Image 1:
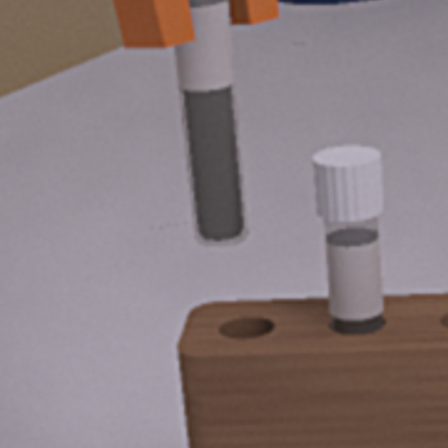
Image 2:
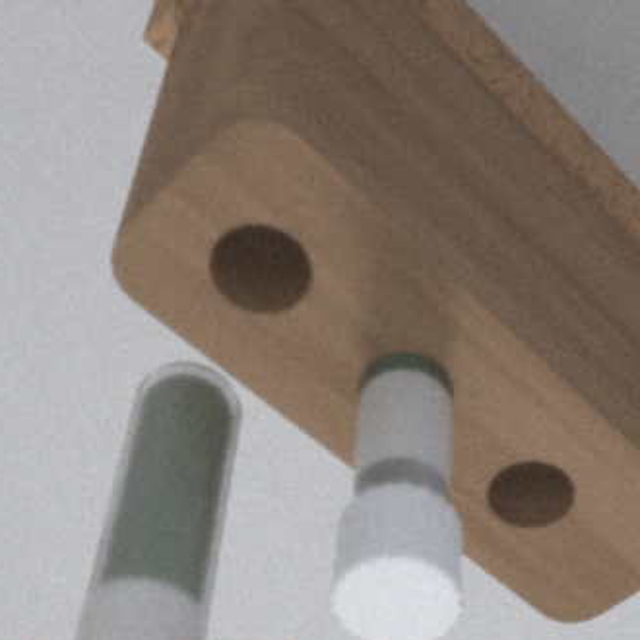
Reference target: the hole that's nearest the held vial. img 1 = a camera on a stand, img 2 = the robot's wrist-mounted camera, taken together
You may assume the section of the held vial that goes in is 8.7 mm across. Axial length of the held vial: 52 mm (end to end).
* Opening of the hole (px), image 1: (247, 327)
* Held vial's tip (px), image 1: (222, 238)
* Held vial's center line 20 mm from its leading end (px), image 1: (210, 116)
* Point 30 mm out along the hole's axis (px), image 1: (230, 153)
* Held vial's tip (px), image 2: (190, 401)
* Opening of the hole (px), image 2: (260, 270)
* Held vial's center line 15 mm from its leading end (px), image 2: (164, 524)
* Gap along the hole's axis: 17.4 mm
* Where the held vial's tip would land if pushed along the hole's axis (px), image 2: (214, 281)
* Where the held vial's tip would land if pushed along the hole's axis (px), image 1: (231, 338)
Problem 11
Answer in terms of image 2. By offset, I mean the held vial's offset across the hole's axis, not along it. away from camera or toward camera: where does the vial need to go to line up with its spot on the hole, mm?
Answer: toward camera, 2.3 mm
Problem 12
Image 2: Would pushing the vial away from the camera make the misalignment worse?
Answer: Yes
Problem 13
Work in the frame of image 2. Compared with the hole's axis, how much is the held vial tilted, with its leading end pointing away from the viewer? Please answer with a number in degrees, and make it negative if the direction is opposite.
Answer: 0
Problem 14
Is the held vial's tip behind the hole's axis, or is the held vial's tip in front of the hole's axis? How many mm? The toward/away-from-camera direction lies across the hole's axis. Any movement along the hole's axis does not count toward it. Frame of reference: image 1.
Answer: 3.6 mm in front
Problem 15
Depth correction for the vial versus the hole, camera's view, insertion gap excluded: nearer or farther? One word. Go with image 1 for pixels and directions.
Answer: farther
